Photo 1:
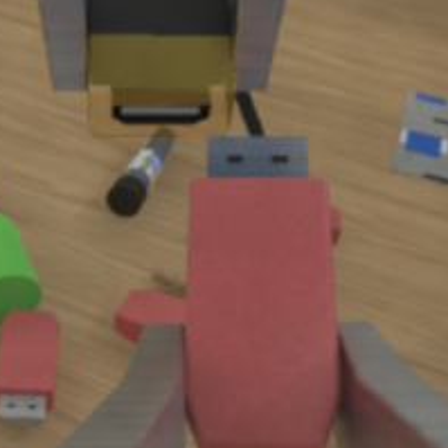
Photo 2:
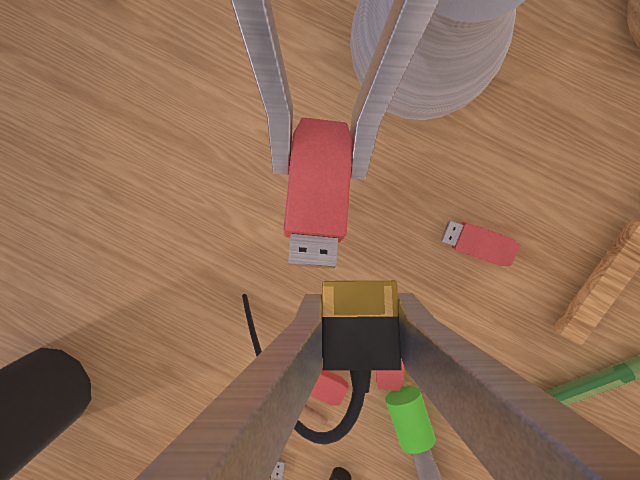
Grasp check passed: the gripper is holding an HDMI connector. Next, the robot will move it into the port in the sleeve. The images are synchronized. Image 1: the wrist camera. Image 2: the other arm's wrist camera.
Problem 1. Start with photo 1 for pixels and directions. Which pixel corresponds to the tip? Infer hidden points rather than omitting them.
(256, 144)

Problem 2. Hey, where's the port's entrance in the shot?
(160, 115)

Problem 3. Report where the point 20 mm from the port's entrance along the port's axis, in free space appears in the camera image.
(166, 235)

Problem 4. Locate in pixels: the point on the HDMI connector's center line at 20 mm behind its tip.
(258, 266)

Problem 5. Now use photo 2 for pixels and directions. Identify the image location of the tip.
(311, 266)

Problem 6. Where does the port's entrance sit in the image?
(358, 283)

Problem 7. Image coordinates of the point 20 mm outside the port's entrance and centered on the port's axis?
(356, 218)

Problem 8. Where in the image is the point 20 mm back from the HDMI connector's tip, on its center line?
(316, 201)

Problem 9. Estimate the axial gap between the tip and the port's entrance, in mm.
5.2 mm

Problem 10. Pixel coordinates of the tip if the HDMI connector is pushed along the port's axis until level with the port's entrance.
(311, 283)

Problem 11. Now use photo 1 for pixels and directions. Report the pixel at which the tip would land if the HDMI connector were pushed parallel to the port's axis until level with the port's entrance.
(253, 115)

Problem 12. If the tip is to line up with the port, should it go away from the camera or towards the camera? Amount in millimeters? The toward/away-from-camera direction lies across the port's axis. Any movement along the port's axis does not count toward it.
Towards, 2.0 mm

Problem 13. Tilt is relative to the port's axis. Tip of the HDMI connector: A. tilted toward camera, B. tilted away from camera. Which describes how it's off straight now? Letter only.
B

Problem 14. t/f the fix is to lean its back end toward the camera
false

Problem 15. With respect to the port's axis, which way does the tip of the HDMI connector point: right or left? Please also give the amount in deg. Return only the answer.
Right, 5 degrees

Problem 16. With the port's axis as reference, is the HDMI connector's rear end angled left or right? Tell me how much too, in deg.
Left, 5 degrees
